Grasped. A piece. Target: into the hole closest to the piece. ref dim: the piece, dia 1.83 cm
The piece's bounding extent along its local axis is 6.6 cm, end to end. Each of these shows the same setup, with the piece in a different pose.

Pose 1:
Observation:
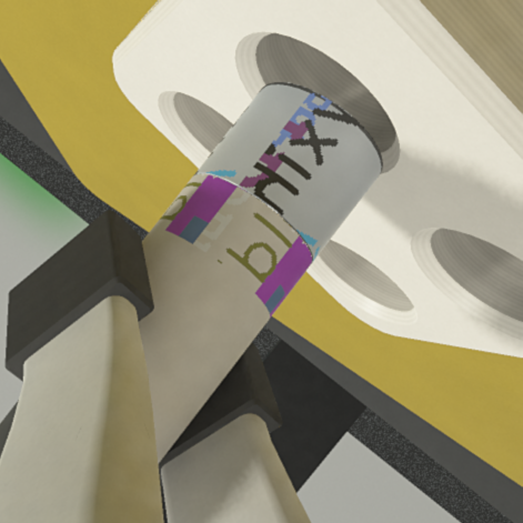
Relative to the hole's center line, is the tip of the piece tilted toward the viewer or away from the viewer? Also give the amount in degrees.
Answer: 0 deg
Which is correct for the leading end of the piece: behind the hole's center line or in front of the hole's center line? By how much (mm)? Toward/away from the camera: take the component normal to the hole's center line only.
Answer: 3 mm behind
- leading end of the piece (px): (320, 130)
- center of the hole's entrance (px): (313, 107)
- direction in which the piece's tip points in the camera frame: [0.61, -0.79, 0.05]

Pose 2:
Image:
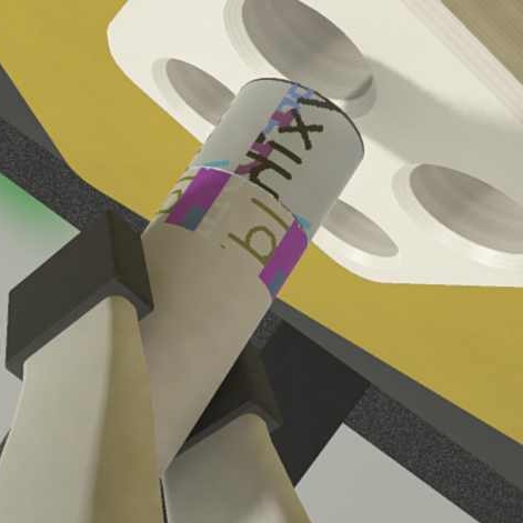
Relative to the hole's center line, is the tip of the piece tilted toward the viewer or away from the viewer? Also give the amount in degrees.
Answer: 6 deg away
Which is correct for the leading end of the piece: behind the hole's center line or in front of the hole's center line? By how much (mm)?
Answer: 3 mm in front
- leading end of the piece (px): (300, 125)
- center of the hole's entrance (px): (296, 57)
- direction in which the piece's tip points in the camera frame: [0.55, -0.82, 0.16]

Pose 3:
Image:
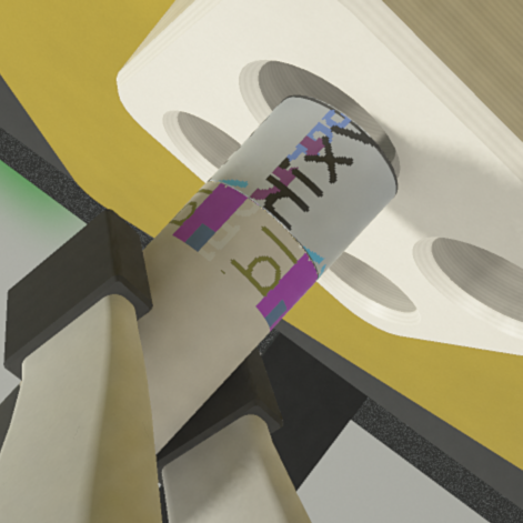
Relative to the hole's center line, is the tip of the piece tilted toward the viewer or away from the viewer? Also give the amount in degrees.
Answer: 1 deg toward
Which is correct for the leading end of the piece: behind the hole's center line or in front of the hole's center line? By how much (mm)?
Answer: 3 mm in front
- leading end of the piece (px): (339, 147)
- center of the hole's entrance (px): (315, 127)
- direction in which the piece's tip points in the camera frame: [0.68, -0.73, 0.01]

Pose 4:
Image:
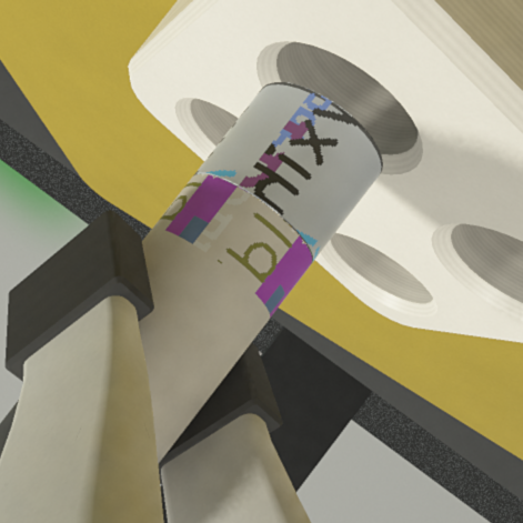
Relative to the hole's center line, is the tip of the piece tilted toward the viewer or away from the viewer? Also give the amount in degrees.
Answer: 0 deg
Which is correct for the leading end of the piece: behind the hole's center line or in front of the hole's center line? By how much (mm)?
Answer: 0 mm
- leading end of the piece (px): (320, 130)
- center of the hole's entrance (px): (335, 111)
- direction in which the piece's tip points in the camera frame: [0.61, -0.79, 0.05]

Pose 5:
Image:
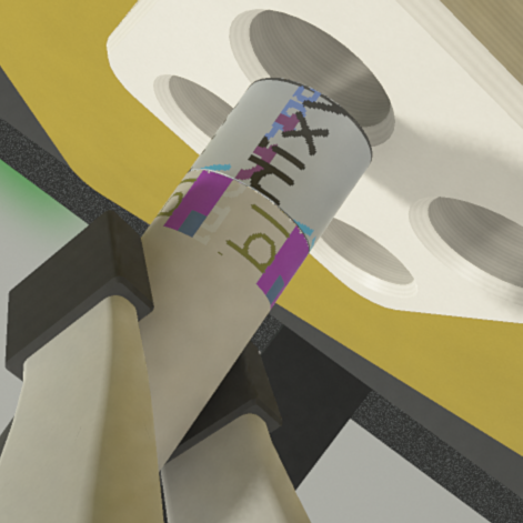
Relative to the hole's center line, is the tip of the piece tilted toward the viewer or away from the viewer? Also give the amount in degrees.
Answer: 3 deg away
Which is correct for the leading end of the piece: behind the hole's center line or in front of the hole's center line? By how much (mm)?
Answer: 3 mm behind
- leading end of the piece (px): (308, 125)
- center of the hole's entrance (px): (308, 82)
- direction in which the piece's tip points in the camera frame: [0.58, -0.81, 0.10]
